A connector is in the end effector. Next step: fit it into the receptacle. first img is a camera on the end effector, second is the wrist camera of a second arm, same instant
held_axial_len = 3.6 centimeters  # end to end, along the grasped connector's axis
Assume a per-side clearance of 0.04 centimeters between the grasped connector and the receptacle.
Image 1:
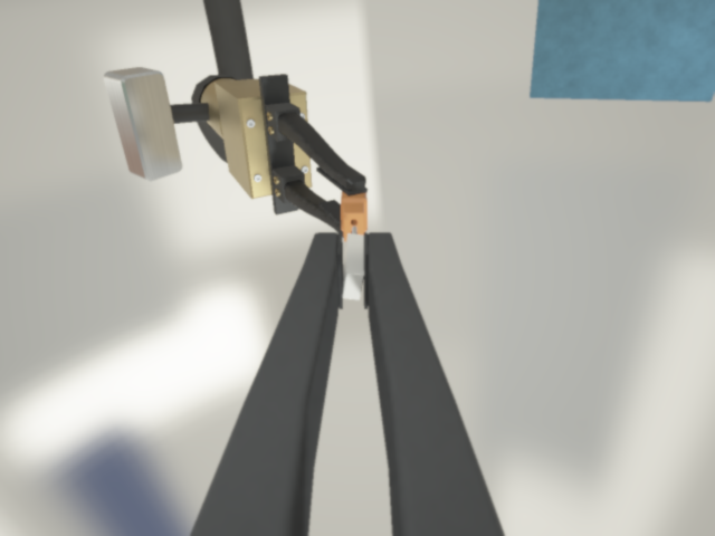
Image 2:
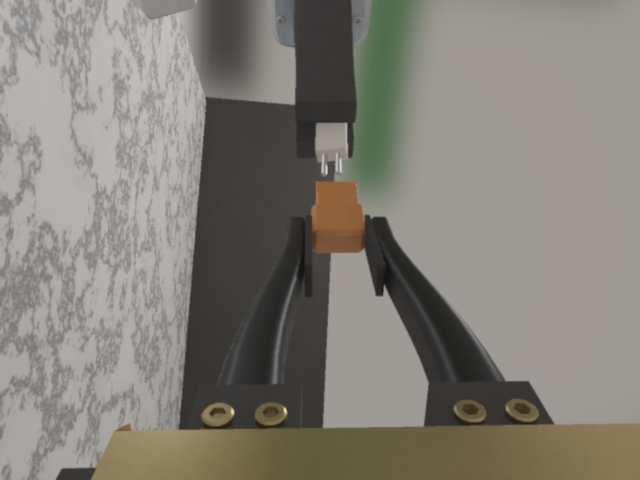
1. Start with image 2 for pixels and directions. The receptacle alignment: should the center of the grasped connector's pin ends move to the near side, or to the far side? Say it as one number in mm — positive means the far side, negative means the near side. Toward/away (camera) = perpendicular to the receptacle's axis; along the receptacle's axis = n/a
0.1

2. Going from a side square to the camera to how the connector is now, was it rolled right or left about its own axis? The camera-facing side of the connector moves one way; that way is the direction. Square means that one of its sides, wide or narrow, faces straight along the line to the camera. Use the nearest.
Left
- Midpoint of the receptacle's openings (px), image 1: (353, 228)
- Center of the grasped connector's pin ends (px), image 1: (353, 233)
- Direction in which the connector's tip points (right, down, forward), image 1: [0.00, -0.56, 0.83]
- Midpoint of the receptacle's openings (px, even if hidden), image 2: (335, 189)
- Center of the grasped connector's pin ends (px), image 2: (331, 174)
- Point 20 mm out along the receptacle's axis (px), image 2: (333, 150)
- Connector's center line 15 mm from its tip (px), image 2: (331, 145)
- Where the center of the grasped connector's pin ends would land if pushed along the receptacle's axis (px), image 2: (332, 189)
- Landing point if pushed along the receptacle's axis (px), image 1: (353, 225)

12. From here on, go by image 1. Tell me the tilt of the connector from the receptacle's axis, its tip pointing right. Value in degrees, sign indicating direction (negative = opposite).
0

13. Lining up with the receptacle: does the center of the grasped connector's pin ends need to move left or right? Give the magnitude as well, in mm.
0.1 mm right
